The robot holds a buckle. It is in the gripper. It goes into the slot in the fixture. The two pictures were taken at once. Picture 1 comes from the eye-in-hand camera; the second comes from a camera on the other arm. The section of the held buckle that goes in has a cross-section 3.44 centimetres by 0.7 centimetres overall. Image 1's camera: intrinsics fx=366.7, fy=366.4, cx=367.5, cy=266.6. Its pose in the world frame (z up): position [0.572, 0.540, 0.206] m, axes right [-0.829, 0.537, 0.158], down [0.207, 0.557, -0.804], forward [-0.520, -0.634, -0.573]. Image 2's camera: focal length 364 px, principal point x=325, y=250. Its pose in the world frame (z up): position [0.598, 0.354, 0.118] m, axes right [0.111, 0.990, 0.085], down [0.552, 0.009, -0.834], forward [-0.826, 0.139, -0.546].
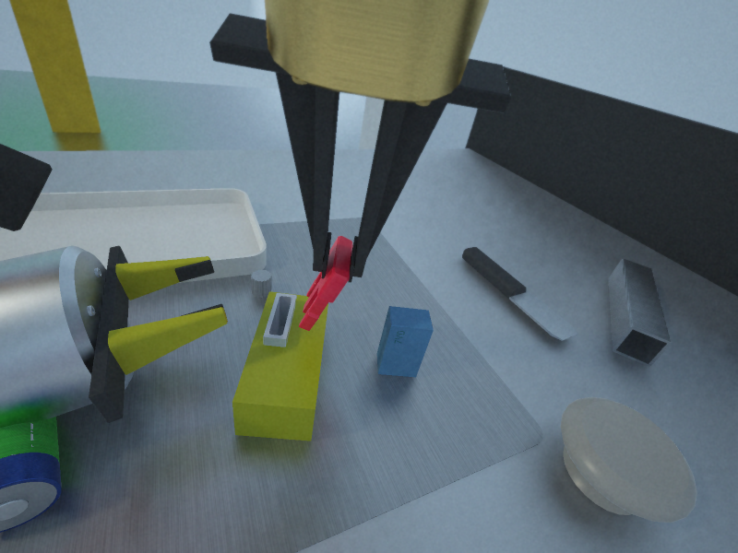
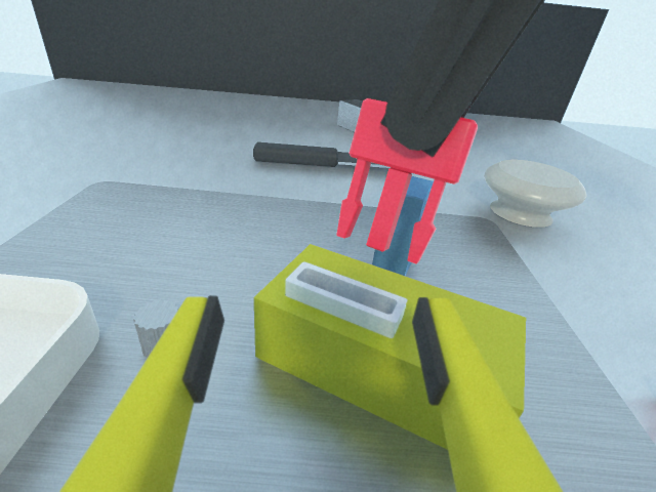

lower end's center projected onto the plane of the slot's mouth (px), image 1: x=307, y=321
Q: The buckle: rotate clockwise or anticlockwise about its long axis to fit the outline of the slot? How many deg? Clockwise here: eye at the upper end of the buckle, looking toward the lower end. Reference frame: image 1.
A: anticlockwise, 1 deg
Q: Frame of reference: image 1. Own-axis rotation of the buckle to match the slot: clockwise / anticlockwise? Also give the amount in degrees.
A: anticlockwise, 1 deg
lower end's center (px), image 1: x=308, y=311
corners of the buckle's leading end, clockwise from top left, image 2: x=335, y=235, x=342, y=233, x=419, y=260, x=416, y=264
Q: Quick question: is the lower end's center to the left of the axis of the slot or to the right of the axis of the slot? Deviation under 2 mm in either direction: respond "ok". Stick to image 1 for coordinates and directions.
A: right
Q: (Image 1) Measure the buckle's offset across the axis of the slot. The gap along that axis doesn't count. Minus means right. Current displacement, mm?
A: -17 mm
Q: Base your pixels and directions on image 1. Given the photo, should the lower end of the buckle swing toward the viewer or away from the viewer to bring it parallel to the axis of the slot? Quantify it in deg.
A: toward, 4 deg
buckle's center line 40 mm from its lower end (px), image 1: x=337, y=266
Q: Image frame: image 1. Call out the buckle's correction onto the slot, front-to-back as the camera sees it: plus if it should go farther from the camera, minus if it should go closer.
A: +6 mm
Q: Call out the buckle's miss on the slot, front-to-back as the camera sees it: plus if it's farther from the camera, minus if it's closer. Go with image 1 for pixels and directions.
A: -6 mm
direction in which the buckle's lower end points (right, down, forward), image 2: [-0.25, 0.93, 0.25]
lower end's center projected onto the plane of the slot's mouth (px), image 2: x=373, y=268
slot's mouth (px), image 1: x=281, y=314
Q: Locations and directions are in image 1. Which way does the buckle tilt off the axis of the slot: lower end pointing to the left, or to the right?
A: left
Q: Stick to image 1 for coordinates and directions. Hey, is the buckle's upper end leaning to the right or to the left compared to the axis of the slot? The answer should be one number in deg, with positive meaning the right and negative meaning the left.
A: 20
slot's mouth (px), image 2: x=345, y=289
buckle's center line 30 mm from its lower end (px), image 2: x=402, y=166
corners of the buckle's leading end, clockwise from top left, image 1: x=307, y=292, x=316, y=296, x=309, y=331, x=298, y=327
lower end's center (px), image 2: x=377, y=247
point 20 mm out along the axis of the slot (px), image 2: x=352, y=240
